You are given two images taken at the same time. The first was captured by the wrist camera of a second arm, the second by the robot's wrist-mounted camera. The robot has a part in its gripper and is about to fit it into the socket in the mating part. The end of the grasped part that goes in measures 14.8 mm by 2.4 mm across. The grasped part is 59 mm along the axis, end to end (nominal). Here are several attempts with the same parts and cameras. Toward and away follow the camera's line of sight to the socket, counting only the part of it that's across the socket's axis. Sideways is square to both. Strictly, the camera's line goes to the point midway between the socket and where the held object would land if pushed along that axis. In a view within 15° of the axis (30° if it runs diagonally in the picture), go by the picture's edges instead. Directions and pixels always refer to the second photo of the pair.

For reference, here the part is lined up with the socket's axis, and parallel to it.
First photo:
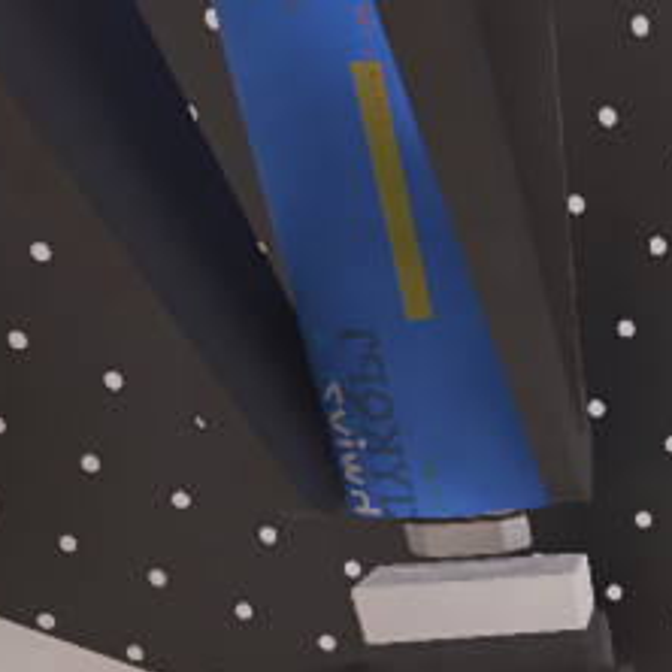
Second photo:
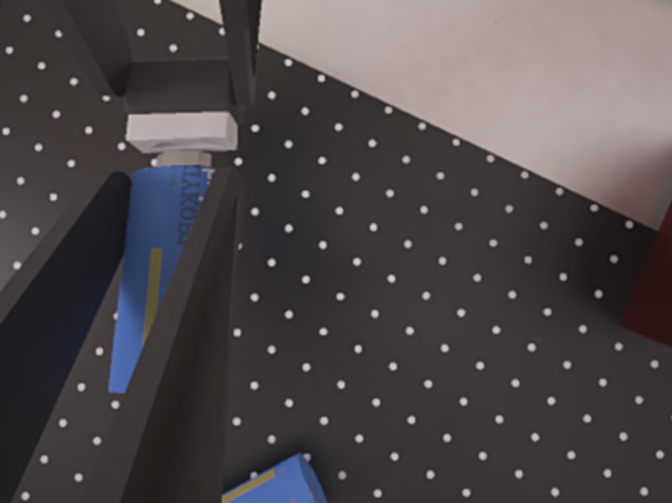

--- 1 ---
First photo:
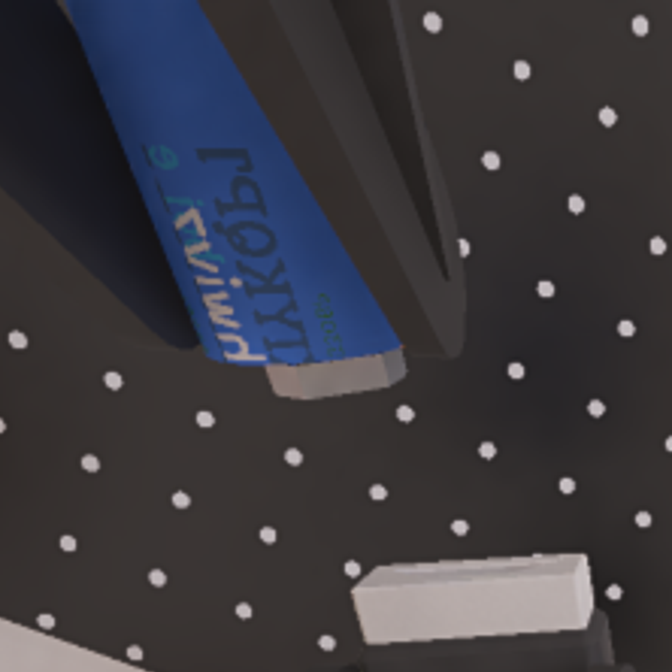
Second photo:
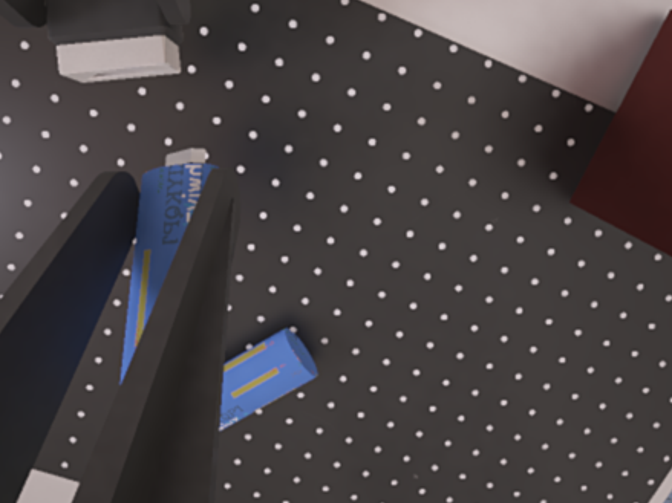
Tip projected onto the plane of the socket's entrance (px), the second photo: (173, 73)

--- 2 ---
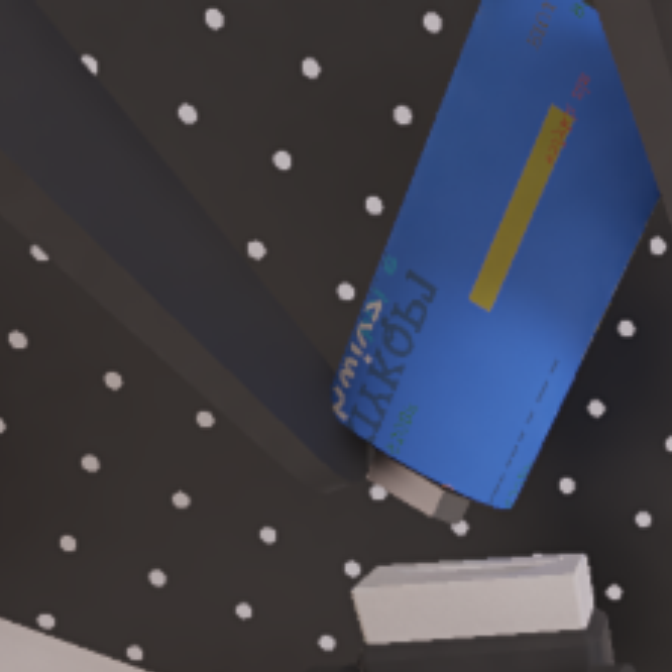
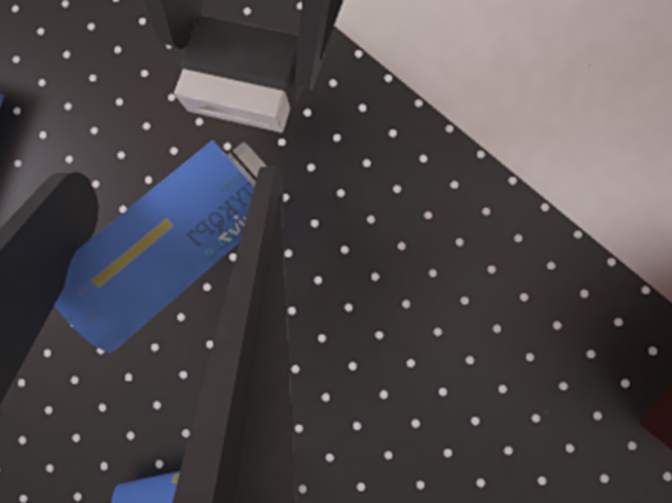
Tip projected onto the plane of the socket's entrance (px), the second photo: (269, 134)
